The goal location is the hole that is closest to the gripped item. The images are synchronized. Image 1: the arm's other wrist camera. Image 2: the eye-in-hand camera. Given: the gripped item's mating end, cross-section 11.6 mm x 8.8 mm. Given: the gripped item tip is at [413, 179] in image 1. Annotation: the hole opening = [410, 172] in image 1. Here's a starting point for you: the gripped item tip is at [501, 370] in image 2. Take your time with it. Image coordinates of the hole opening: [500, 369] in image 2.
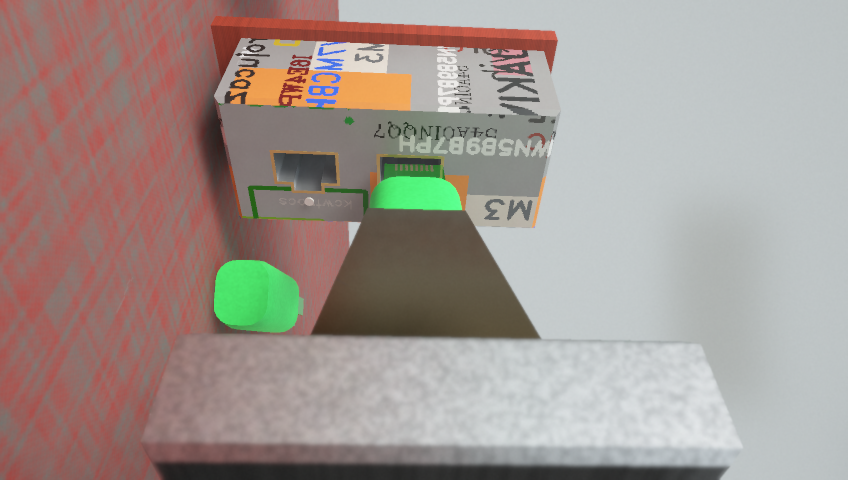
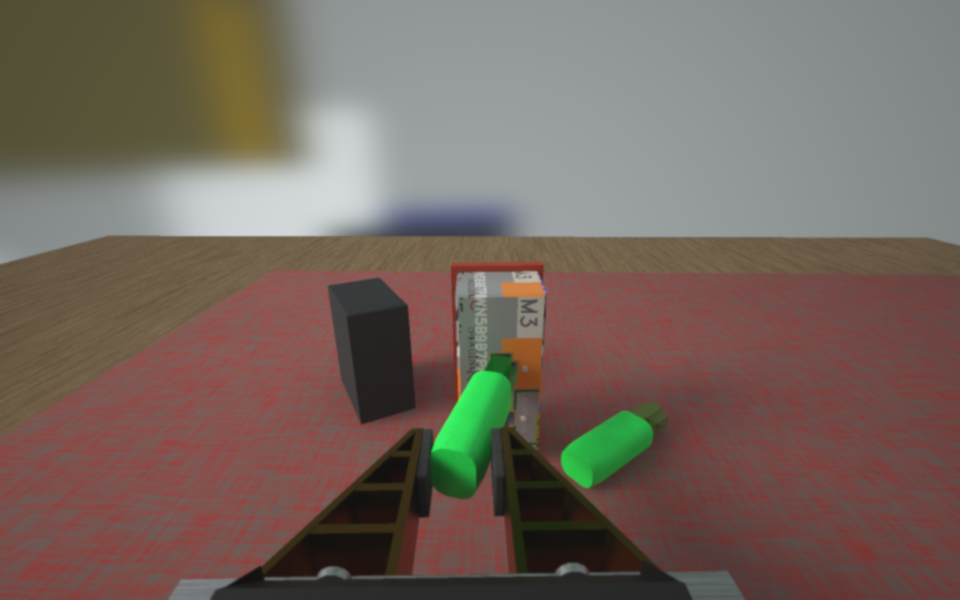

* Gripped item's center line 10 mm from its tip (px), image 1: [414, 198]
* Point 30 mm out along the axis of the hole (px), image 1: [406, 280]
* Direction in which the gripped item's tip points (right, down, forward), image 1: [-0.04, -0.45, 0.89]
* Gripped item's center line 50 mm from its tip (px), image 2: [455, 468]
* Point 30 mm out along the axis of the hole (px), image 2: [507, 422]
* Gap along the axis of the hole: 2.1 mm
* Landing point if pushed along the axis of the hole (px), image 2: [501, 367]
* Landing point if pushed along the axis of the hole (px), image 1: [413, 173]

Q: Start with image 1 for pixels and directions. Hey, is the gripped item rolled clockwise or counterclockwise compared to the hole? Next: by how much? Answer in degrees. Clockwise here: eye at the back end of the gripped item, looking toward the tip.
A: 0°

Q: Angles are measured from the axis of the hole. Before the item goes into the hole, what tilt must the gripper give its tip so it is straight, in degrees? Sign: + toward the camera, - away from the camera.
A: +17°

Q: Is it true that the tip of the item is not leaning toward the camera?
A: Yes

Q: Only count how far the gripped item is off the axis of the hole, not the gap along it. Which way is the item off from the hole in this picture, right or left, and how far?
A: Right, 0.7 mm

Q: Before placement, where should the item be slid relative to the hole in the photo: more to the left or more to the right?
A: It should be slid more to the left.
